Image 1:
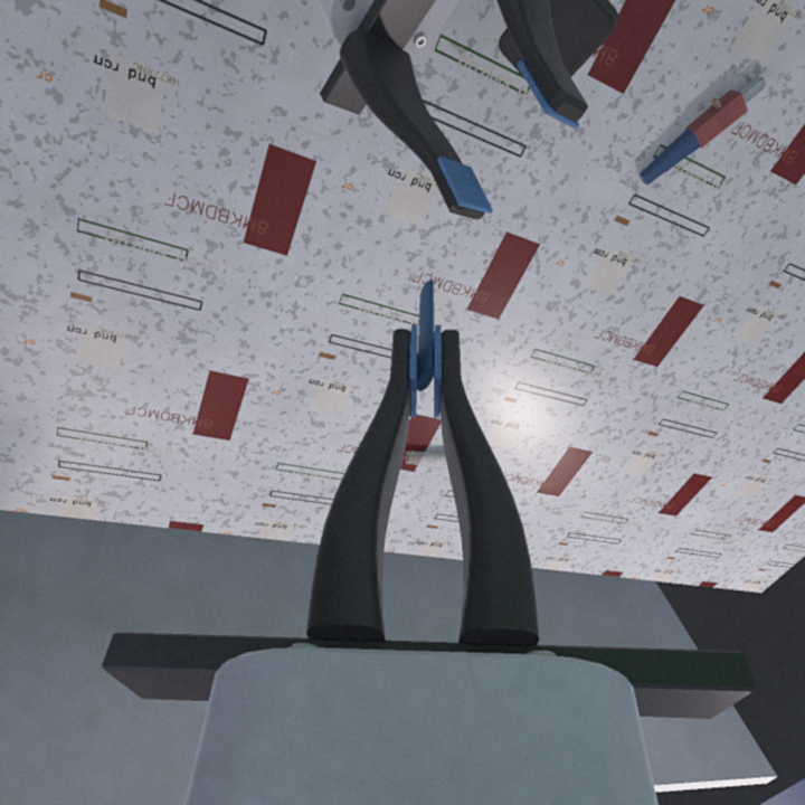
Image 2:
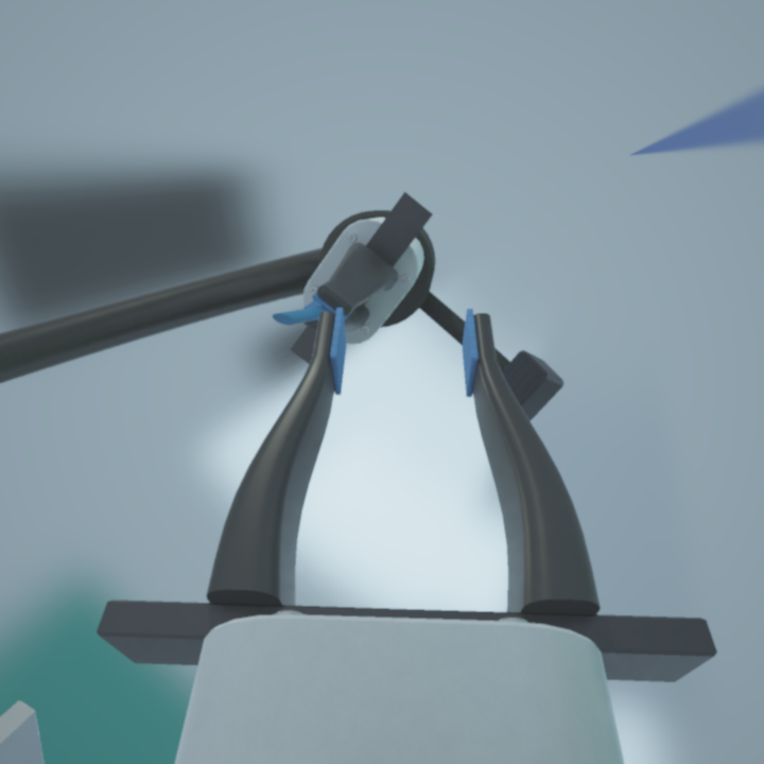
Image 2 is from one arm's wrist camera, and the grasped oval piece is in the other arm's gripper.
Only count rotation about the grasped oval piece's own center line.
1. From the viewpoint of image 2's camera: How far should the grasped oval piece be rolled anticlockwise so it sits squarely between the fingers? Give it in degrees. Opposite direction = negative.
-24
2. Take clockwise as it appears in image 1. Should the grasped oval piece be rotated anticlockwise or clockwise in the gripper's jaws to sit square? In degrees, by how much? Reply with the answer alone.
Anticlockwise, 24 degrees
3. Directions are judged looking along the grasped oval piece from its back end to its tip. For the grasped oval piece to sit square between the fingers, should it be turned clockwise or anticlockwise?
Anticlockwise
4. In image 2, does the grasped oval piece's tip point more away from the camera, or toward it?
Toward
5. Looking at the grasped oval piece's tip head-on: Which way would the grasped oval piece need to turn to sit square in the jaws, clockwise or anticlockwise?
Clockwise
